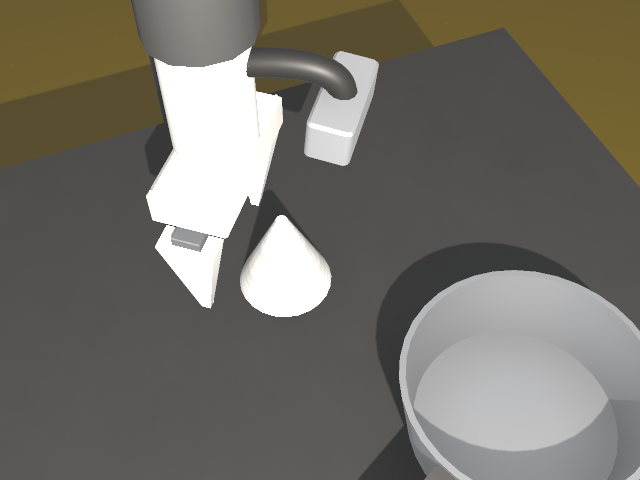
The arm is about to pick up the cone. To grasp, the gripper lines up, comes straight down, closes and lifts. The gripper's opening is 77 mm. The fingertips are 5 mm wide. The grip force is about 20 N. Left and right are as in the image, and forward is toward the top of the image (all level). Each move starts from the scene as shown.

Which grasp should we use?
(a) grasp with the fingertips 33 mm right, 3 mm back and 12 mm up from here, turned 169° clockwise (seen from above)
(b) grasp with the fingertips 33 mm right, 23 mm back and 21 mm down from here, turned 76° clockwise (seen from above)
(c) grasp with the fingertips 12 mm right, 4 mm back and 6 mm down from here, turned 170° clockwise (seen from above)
(a)
